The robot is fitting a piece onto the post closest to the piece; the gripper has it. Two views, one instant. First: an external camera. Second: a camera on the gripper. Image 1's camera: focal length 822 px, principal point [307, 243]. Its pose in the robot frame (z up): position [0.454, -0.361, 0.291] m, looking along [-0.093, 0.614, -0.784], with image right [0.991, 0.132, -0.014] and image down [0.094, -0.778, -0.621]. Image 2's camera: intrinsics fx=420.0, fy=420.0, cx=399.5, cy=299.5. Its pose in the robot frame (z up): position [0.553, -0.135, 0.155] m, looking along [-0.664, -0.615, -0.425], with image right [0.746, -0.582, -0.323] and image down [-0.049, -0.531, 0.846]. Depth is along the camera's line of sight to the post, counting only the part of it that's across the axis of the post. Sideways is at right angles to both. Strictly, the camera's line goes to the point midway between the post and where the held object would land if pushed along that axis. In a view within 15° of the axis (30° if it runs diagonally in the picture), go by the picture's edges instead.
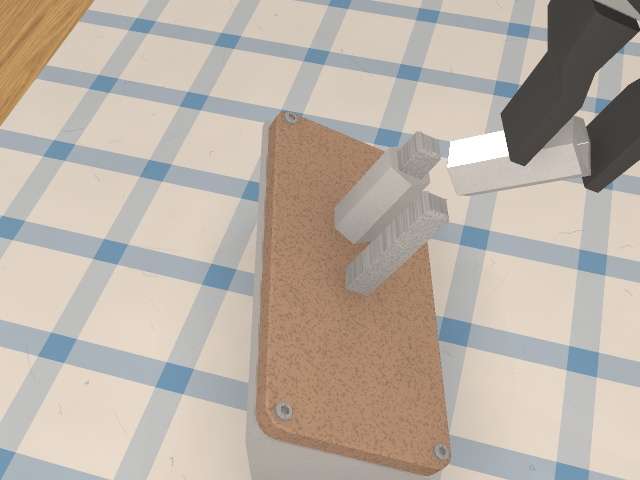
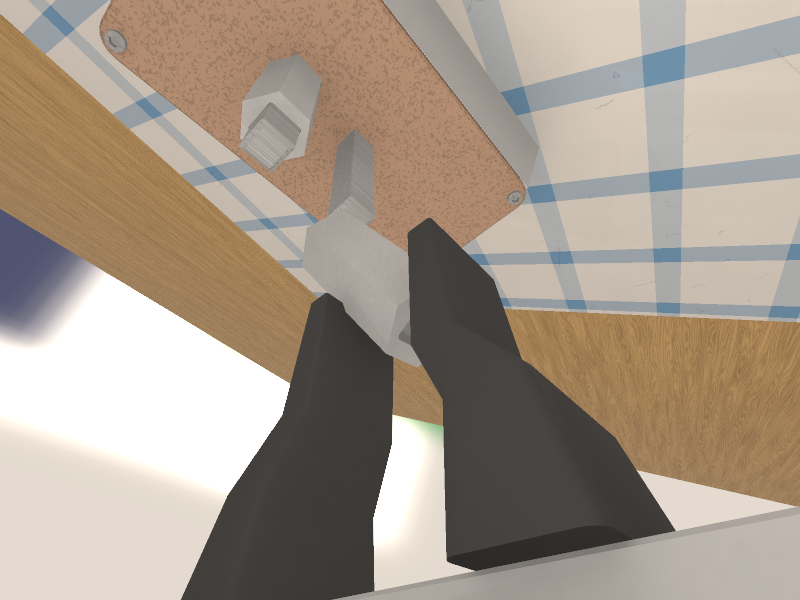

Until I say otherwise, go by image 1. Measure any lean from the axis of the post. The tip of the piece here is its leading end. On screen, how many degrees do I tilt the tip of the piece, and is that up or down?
31°, down

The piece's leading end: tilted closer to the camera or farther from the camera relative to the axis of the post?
Closer

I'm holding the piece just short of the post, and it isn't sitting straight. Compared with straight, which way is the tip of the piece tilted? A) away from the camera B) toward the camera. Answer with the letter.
B
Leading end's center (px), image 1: [459, 169]
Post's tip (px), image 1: [438, 203]
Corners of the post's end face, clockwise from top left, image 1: [427, 190], [446, 198], [449, 217], [429, 209]
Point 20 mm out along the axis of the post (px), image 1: [477, 166]
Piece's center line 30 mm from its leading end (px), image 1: [555, 151]
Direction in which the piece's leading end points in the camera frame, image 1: [-0.82, 0.13, 0.56]
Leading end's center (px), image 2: [335, 246]
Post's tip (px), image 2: [351, 220]
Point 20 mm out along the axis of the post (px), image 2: [348, 266]
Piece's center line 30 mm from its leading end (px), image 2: [404, 304]
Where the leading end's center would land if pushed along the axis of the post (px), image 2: [338, 217]
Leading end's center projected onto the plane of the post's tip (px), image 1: [433, 195]
